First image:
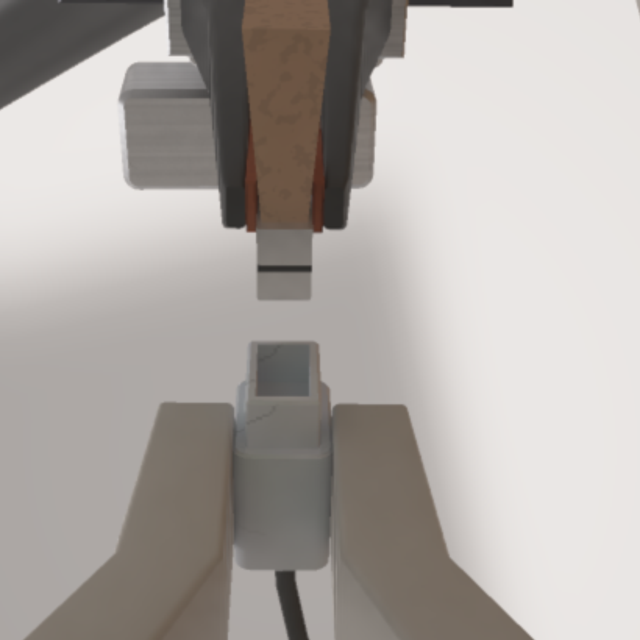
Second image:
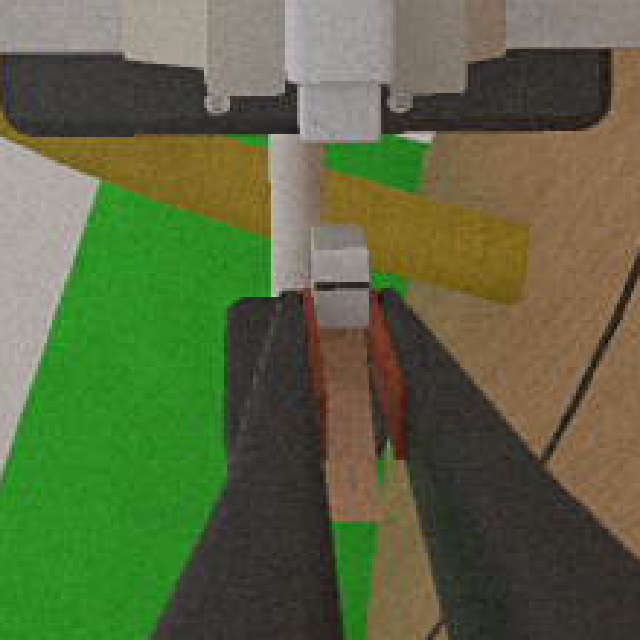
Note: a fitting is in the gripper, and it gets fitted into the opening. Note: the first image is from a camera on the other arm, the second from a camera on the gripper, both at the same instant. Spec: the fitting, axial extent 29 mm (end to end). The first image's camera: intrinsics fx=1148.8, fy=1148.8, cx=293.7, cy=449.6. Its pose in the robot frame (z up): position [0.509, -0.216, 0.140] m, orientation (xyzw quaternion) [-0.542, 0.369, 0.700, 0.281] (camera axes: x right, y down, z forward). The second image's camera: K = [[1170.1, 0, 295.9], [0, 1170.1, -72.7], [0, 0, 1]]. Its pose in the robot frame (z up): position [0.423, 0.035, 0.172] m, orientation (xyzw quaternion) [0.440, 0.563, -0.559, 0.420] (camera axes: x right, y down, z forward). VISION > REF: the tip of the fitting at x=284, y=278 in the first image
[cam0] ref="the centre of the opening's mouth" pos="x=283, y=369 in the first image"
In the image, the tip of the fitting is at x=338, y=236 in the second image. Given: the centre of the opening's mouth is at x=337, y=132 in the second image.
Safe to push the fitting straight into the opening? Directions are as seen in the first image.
Yes. It's lined up and straight, so guide it straight in.

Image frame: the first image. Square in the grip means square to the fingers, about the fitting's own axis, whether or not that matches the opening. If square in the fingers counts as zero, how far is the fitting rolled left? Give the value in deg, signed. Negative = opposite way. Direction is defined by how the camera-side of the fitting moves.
0
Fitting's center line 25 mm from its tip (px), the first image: x=286, y=50
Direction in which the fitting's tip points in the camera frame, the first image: [-0.01, 0.82, 0.57]
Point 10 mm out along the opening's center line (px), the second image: x=338, y=220
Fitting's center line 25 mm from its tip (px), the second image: x=339, y=457
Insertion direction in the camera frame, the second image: [-0.01, -1.00, 0.01]
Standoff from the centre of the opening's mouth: 11.9 mm
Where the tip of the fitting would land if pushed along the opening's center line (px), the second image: x=337, y=132
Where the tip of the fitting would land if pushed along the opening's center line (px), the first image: x=283, y=369
